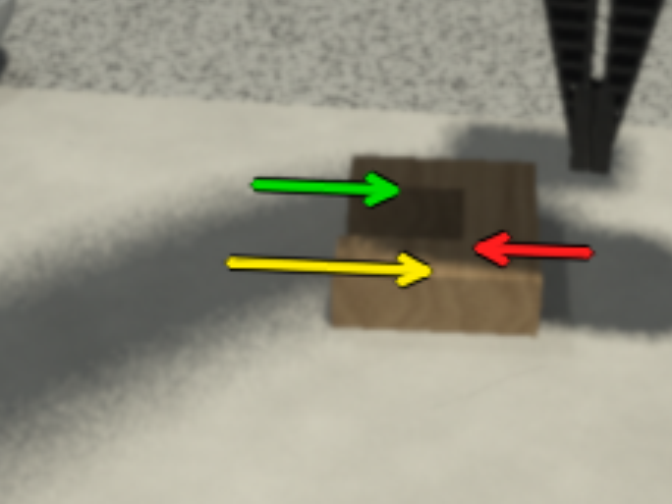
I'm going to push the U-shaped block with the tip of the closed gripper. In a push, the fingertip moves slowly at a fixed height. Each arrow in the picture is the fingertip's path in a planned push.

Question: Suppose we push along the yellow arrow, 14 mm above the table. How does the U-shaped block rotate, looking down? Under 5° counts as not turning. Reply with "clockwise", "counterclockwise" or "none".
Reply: counterclockwise
